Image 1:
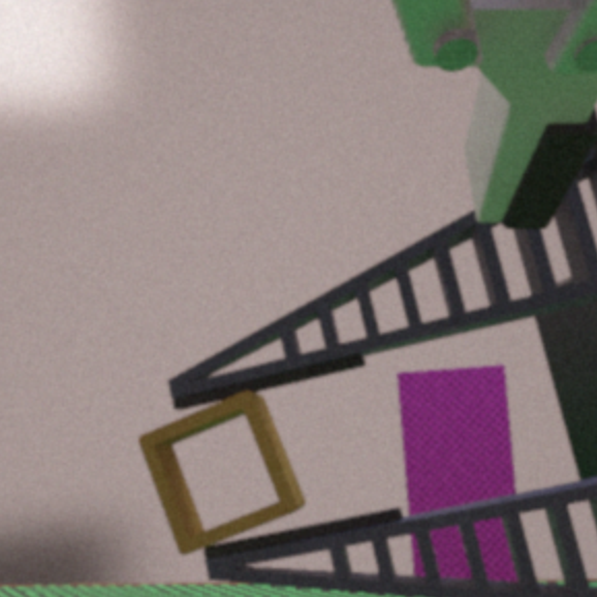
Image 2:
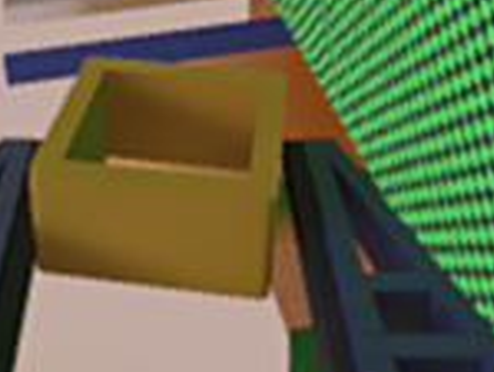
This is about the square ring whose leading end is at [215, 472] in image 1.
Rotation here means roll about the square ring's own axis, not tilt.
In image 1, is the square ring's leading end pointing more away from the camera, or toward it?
toward
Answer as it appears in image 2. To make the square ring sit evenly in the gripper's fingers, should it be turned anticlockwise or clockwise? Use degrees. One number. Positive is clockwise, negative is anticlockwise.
-9
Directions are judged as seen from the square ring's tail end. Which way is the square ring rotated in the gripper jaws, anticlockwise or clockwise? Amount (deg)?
9° clockwise
